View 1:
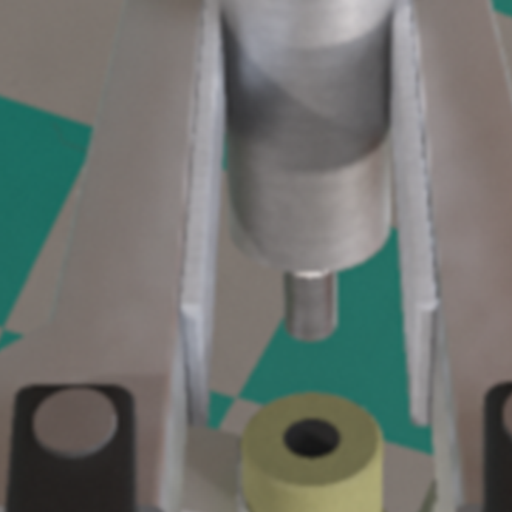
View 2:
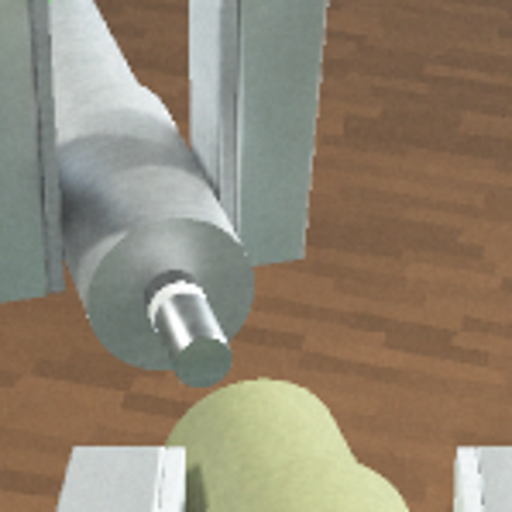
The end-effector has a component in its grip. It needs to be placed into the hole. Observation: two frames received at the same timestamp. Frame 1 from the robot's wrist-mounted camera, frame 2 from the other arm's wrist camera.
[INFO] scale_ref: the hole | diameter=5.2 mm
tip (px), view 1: [310, 324]
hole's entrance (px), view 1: [311, 438]
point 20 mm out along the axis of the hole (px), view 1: [310, 256]
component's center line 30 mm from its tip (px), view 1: [307, 20]
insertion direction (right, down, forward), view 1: [0.00, 0.90, 0.45]
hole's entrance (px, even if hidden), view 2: [248, 455]
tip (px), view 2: [204, 362]
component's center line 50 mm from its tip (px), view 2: [76, 95]
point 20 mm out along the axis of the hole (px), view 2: [183, 315]
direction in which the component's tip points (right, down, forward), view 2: [0.28, 0.53, -0.80]
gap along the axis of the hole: 13 mm
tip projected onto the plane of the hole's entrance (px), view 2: [247, 455]
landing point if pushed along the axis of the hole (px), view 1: [310, 438]

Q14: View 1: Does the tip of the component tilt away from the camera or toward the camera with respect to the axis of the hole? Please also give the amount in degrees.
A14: 0°

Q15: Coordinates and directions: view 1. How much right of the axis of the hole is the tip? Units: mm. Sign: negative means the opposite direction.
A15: 0

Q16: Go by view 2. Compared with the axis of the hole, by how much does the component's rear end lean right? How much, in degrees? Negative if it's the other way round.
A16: 0

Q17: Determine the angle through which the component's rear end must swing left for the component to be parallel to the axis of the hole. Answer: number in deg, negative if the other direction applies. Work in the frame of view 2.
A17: 0

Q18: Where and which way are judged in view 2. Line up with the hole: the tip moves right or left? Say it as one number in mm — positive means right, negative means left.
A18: 0
